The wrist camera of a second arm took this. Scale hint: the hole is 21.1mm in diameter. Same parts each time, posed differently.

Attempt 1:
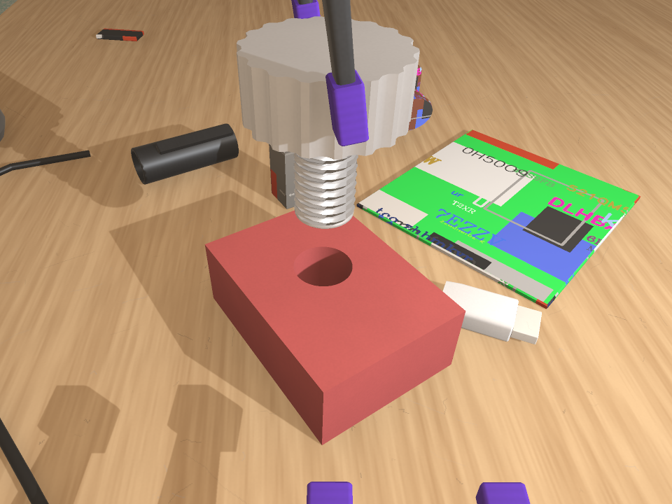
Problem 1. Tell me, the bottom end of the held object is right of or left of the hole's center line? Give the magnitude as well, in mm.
0.0 mm
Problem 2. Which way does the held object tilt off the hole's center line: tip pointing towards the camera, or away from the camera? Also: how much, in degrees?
0°
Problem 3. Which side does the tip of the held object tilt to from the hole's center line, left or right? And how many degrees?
0°

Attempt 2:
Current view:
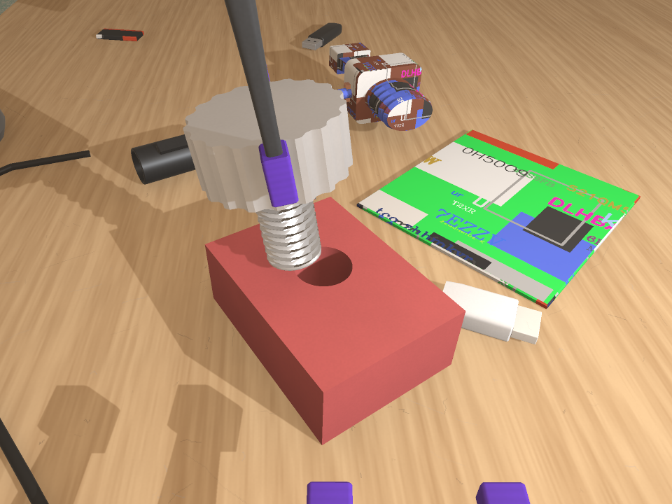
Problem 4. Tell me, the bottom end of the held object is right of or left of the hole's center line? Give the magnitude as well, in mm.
Left, 10.1 mm
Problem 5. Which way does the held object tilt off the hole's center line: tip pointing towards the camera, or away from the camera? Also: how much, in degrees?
Towards, 3°
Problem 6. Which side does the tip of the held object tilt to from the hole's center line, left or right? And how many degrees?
Right, 8°

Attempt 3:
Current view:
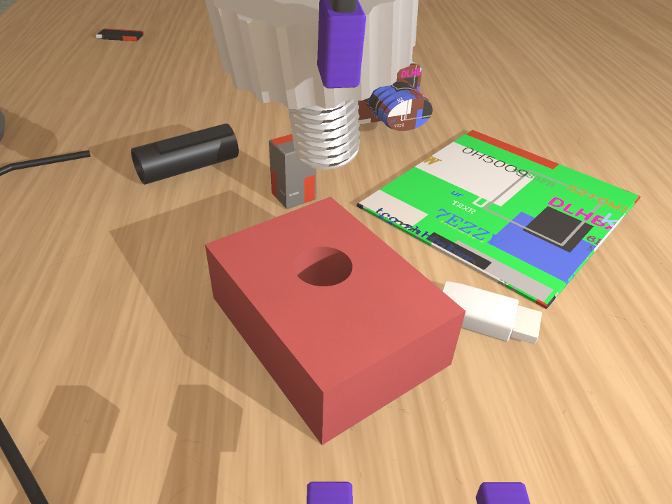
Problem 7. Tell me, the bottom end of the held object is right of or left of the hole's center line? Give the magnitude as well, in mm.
Right, 0.4 mm
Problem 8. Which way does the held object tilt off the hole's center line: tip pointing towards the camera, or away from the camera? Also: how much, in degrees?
Away, 13°
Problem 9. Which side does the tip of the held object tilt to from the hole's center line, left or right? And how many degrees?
Right, 5°

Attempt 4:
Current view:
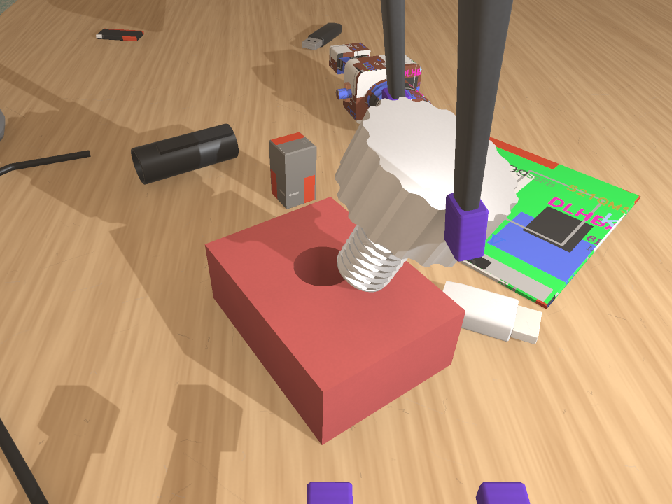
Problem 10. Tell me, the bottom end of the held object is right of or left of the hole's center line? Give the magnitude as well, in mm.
Right, 13.8 mm
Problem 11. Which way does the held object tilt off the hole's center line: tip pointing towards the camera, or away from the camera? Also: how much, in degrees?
Away, 7°
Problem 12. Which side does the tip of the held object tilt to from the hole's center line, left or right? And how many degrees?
Left, 21°

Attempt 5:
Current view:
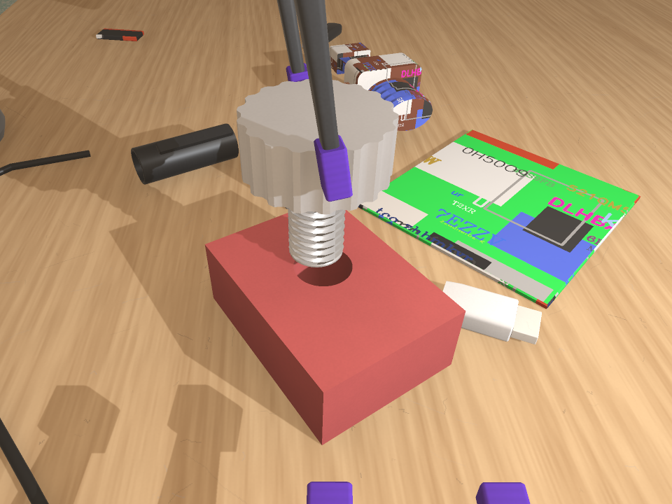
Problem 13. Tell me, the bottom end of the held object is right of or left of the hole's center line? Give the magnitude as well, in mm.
Left, 2.6 mm
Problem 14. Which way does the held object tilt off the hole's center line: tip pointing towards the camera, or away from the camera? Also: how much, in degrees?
0°
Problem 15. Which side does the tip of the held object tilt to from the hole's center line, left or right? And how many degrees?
0°

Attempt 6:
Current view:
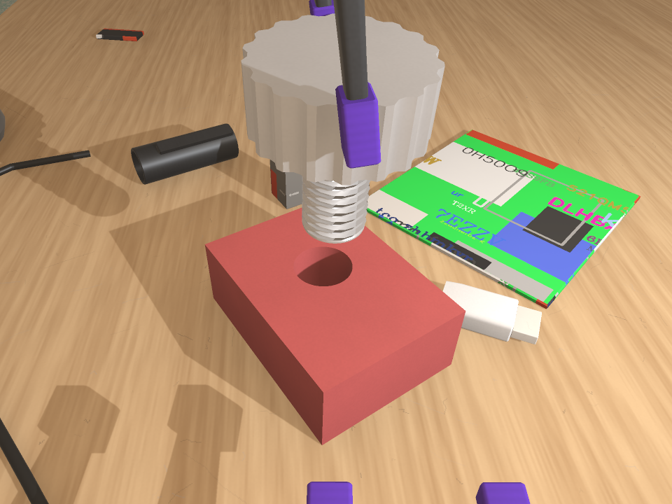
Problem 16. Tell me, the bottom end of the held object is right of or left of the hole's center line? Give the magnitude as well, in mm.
Right, 3.1 mm
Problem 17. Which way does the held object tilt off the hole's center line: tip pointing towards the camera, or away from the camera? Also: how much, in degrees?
Away, 5°
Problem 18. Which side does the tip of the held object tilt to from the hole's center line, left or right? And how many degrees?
Left, 1°

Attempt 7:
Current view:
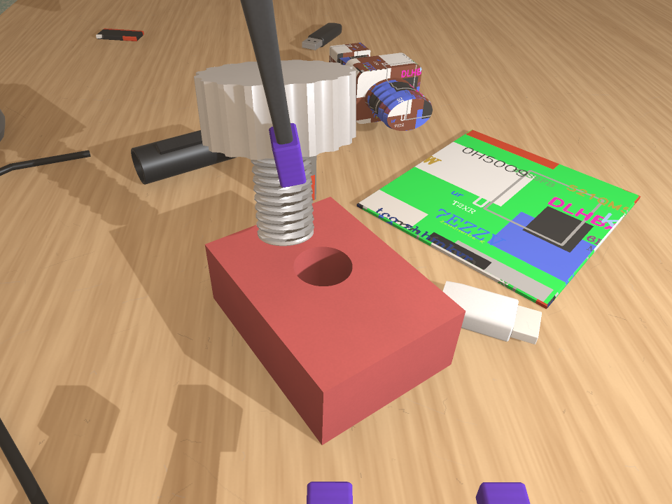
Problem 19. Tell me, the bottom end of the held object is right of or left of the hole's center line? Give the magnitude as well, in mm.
Left, 12.9 mm
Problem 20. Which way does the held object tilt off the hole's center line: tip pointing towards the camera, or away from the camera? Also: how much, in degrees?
Towards, 14°
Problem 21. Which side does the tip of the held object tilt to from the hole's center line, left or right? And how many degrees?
Right, 2°

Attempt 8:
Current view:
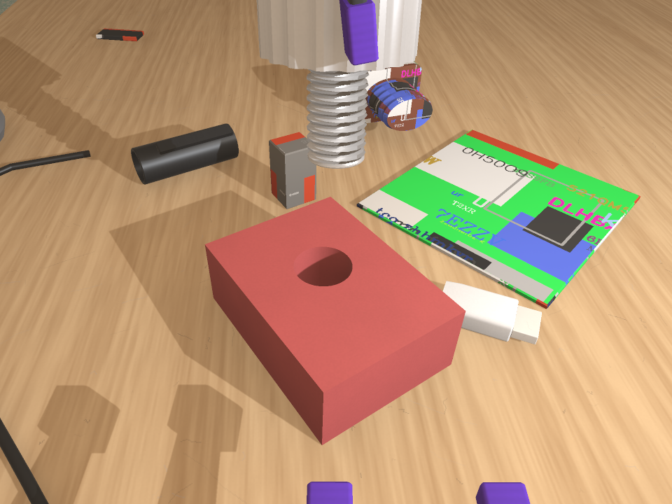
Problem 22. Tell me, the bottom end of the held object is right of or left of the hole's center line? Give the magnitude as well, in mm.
Right, 3.3 mm
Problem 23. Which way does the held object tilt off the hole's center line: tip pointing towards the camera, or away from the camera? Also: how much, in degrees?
Towards, 9°
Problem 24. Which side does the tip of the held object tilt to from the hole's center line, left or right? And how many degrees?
Right, 1°
